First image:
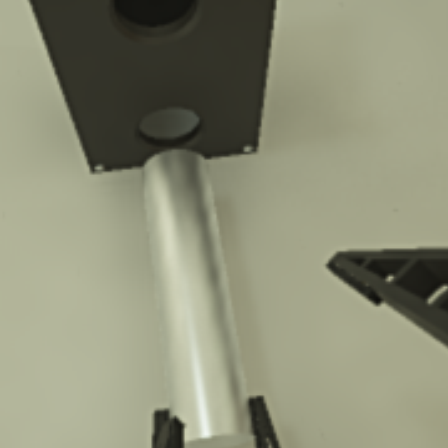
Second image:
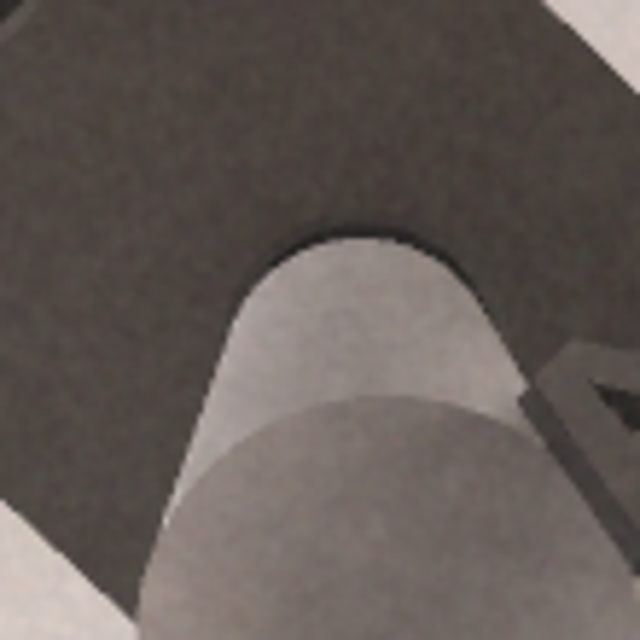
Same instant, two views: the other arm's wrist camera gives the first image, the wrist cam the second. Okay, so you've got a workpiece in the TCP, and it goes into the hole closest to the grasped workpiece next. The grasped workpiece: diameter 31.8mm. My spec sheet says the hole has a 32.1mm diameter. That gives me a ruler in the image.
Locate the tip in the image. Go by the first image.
(175, 170)
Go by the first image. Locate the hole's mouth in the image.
(170, 131)
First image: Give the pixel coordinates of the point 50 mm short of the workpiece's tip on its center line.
(188, 261)
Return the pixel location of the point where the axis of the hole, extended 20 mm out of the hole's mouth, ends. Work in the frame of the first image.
(174, 165)
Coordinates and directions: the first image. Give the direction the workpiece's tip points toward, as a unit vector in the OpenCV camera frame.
[-0.13, -0.89, 0.43]
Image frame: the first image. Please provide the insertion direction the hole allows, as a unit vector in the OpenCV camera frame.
[-0.13, -0.92, 0.38]
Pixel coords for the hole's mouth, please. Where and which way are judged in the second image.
(364, 352)
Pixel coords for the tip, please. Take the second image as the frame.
(360, 376)
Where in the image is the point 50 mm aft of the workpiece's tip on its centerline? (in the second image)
(367, 445)
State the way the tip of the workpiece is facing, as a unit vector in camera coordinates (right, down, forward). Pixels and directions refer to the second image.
[0.08, -0.09, 0.99]
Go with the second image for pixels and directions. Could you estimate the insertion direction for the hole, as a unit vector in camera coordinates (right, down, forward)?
[0.03, -0.14, 0.99]
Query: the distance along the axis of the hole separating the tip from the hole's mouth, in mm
24.4 mm
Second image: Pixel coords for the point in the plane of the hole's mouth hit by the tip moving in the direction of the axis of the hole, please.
(349, 341)
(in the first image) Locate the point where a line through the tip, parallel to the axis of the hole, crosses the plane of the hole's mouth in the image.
(169, 129)
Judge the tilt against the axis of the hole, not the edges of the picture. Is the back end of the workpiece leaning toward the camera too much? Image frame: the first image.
Yes
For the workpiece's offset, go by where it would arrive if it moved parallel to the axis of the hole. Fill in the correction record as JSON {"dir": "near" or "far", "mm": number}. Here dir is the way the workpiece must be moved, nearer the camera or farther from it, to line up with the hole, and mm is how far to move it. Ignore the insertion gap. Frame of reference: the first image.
{"dir": "far", "mm": 2.3}
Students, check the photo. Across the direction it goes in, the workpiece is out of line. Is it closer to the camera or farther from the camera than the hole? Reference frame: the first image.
Closer
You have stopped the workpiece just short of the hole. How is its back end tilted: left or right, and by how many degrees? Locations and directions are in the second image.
Left, 3°
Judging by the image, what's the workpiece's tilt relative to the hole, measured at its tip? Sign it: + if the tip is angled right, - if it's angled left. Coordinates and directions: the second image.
3°
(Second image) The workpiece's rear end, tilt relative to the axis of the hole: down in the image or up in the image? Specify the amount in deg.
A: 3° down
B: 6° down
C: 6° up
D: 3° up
D
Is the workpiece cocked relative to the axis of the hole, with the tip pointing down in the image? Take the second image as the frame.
yes
